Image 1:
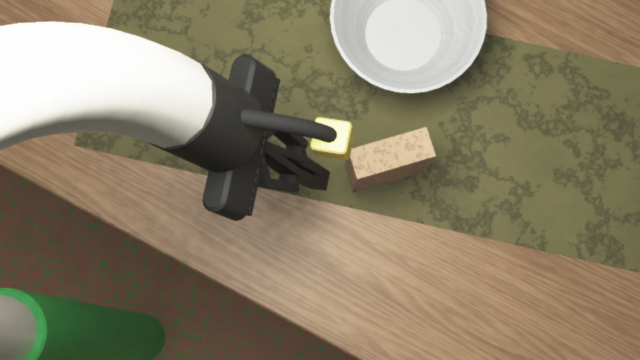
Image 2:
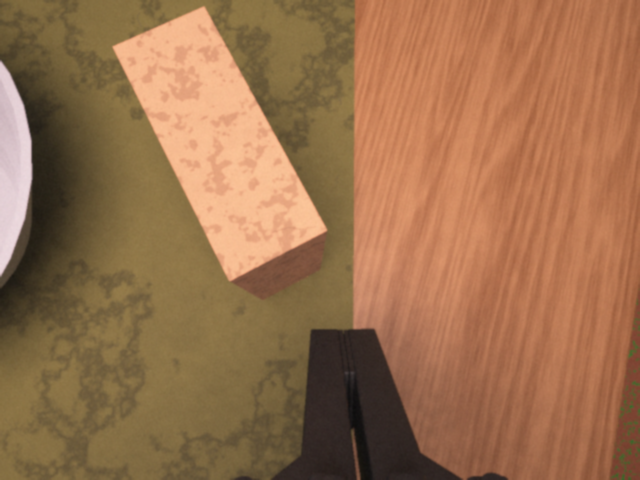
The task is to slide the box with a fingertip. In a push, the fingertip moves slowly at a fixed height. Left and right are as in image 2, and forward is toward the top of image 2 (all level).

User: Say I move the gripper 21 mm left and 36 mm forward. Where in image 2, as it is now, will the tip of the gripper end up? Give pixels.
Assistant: [275, 239]

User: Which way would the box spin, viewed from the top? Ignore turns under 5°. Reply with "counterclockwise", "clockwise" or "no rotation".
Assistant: no rotation
